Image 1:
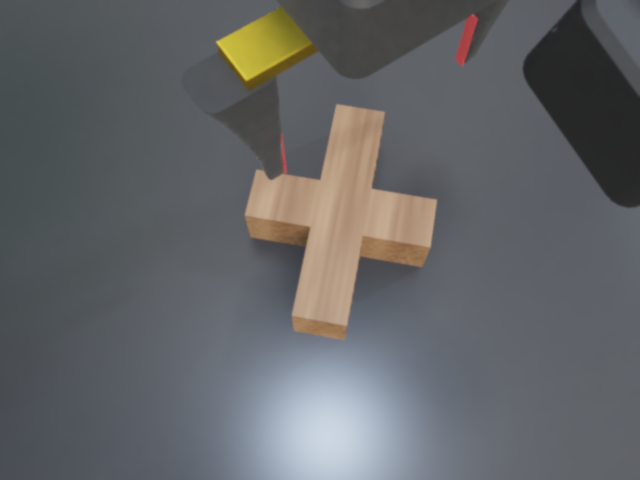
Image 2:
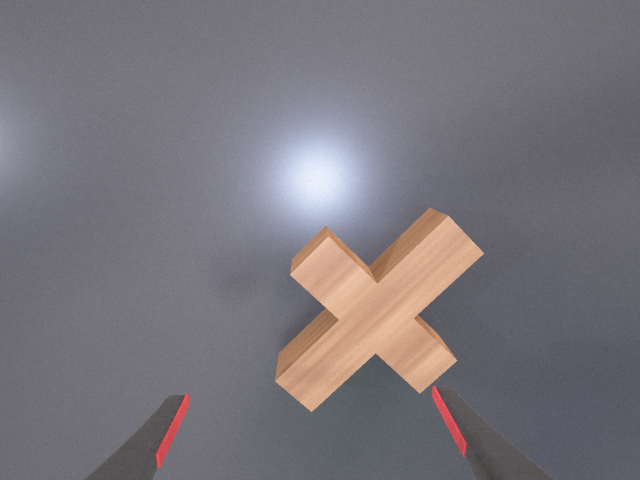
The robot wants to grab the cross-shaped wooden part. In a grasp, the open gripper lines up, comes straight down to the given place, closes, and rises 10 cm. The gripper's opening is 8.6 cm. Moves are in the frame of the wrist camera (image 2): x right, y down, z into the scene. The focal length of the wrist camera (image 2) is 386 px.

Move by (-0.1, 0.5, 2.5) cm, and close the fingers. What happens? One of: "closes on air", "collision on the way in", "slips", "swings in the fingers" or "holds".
closes on air

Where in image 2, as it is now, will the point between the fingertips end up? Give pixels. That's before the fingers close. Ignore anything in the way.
(309, 382)
